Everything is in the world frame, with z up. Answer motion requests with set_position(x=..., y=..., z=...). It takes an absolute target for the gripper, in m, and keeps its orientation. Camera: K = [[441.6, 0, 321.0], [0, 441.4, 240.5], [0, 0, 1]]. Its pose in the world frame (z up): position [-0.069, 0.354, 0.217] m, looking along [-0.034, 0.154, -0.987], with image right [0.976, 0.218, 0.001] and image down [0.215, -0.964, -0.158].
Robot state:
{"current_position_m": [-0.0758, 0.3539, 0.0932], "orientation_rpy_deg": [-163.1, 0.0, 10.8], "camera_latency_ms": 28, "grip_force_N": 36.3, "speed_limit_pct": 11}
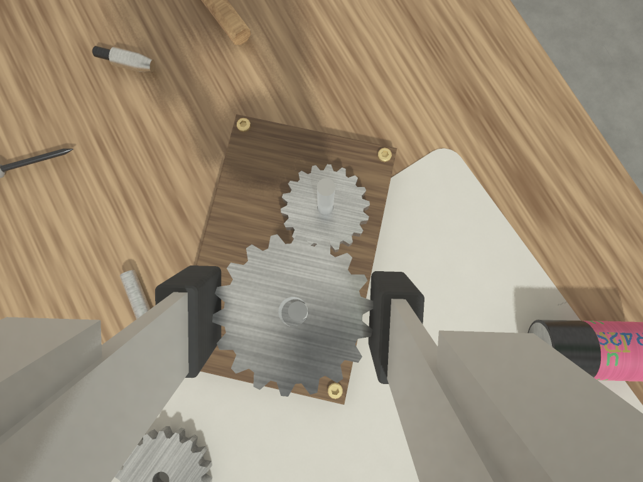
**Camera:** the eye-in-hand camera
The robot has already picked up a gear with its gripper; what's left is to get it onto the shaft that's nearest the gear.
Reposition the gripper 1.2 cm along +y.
set_position(x=-0.0758, y=0.3659, z=0.0932)
